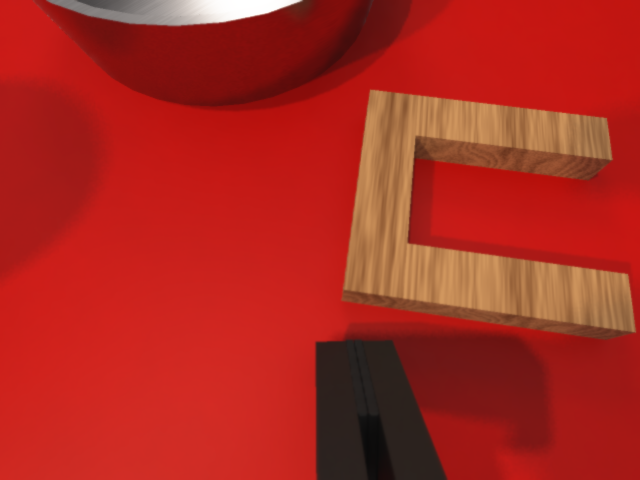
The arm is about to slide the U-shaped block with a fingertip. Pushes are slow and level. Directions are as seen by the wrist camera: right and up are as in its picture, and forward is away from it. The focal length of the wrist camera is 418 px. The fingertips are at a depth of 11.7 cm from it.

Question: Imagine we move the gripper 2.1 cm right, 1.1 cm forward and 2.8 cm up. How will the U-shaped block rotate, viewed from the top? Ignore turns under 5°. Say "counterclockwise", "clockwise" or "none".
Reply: none
